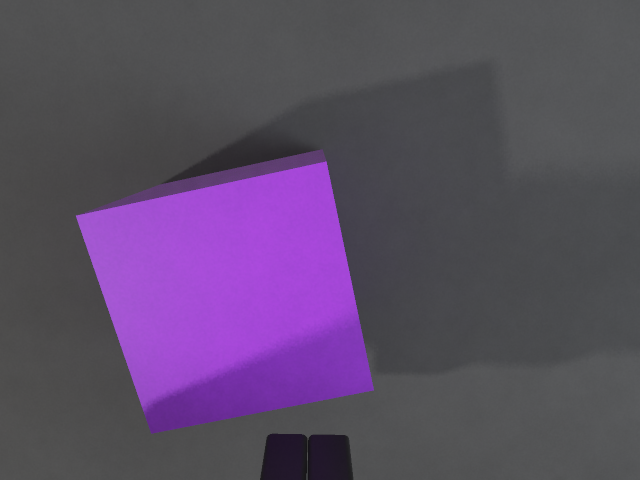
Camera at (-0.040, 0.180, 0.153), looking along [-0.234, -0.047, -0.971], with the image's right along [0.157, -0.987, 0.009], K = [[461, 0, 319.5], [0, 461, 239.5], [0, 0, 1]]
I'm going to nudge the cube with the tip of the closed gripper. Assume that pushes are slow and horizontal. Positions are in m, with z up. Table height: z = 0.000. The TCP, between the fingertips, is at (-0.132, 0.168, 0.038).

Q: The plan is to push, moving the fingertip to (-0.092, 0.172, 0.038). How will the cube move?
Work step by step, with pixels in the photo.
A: The push goes from (307, 458) to (313, 327).
In the photo, it goes mostly up.
The center of mass is at (249, 270). Projected to the push's height, it's at (243, 283).
The push's line passes right of the center of mass.
Pushing up, right of the center of mass, turns it counterclockwise.
Answer: It slides, and turns counterclockwise by about 15° (seen from above).

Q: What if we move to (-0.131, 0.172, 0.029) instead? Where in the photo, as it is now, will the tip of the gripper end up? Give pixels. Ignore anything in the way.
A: (294, 430)

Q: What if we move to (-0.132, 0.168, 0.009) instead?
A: (308, 399)

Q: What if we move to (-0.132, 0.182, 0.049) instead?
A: (251, 479)
